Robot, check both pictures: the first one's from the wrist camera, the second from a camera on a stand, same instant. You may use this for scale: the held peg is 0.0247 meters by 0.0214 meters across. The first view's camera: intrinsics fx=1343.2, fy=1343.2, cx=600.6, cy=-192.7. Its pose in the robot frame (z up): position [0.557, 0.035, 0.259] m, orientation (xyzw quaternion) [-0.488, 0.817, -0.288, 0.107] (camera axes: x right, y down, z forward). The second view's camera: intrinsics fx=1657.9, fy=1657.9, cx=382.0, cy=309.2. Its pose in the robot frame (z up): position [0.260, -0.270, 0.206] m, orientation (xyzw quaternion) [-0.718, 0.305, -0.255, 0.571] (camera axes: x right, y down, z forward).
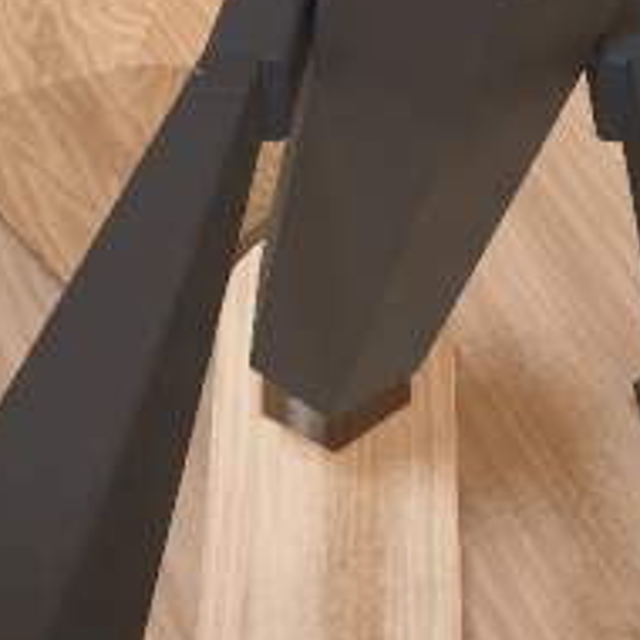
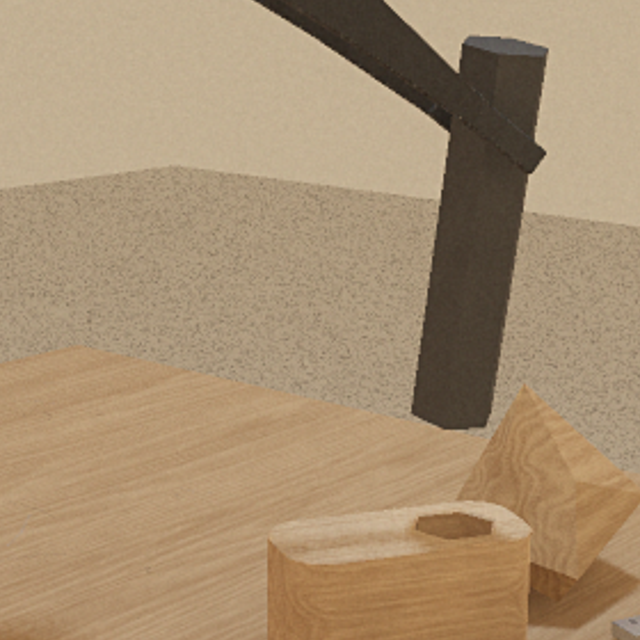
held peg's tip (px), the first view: (338, 319)
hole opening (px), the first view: (336, 361)
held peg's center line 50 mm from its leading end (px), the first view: (394, 162)
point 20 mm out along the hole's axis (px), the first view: (329, 327)
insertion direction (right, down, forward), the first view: [-0.11, 0.57, 0.81]
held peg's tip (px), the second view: (451, 413)
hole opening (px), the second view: (453, 523)
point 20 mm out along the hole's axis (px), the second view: (455, 457)
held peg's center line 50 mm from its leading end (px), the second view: (475, 246)
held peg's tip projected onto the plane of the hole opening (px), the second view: (448, 527)
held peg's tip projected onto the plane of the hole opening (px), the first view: (349, 379)
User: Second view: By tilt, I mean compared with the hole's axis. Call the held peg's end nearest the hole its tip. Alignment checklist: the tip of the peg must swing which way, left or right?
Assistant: right
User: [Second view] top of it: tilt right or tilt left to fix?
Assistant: left
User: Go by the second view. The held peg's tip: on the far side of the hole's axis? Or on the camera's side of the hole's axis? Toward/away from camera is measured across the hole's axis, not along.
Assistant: camera's side
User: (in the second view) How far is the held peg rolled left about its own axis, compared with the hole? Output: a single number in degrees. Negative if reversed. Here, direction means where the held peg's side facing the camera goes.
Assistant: 3
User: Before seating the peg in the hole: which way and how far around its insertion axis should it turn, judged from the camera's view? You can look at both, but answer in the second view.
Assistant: counterclockwise 3°
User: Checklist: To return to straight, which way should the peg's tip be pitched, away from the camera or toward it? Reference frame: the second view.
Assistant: The tip should be pitched 7° toward the camera.
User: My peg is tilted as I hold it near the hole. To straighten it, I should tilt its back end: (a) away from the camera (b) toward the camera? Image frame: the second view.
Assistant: a
